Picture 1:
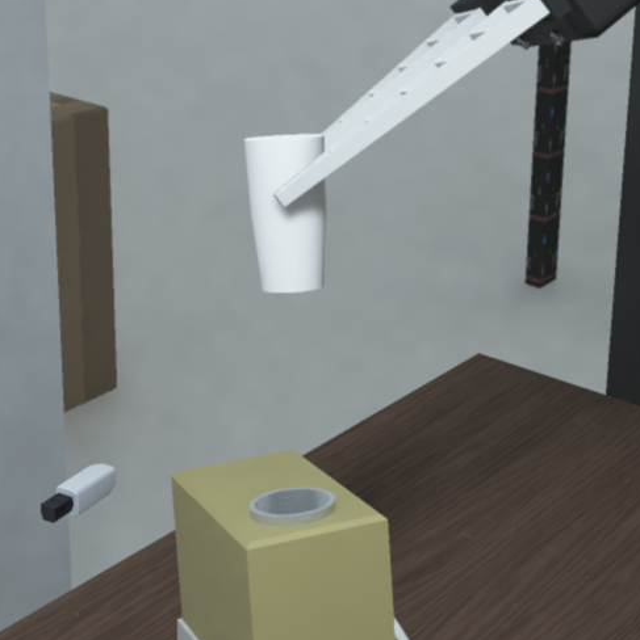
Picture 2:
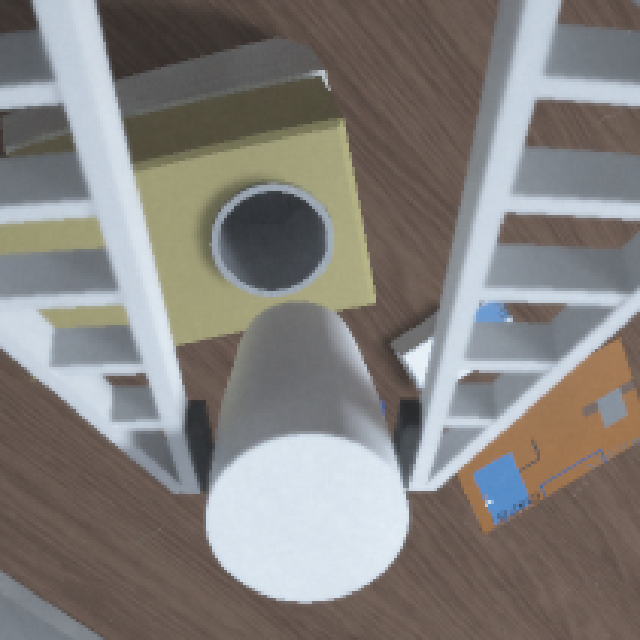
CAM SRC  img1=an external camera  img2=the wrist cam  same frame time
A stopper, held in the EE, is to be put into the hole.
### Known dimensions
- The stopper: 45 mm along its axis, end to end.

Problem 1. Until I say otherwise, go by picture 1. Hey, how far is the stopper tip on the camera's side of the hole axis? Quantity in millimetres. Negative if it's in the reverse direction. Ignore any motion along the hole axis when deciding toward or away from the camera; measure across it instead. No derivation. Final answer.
-0.3
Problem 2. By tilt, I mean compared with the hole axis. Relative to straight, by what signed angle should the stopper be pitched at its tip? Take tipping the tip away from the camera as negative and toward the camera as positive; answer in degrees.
-2.7°
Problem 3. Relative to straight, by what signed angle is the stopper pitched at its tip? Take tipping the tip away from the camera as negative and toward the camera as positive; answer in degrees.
+2.7°
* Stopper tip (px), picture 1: (293, 287)
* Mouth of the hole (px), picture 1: (292, 501)
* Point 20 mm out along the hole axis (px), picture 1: (287, 437)
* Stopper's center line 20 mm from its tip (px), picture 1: (289, 221)
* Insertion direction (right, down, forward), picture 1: [0.05, 0.99, 0.13]
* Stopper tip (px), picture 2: (297, 355)
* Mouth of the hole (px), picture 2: (272, 241)
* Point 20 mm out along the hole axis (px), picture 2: (278, 275)
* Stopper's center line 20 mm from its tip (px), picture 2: (301, 418)
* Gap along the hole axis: 65.4 mm
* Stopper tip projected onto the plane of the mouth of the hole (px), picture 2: (274, 220)
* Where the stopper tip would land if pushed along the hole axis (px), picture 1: (307, 499)
